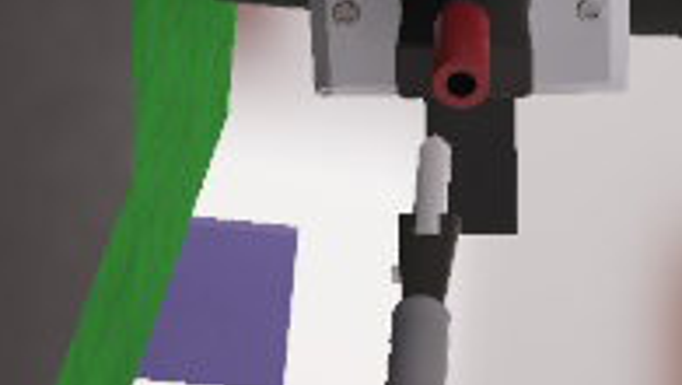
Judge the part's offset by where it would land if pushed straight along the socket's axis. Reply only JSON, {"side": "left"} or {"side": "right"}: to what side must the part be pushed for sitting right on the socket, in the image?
{"side": "right"}
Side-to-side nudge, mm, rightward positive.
2.9 mm
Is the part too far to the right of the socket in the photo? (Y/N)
N
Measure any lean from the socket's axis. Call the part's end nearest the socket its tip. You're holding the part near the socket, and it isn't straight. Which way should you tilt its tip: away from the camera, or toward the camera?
away
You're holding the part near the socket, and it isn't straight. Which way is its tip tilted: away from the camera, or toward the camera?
toward
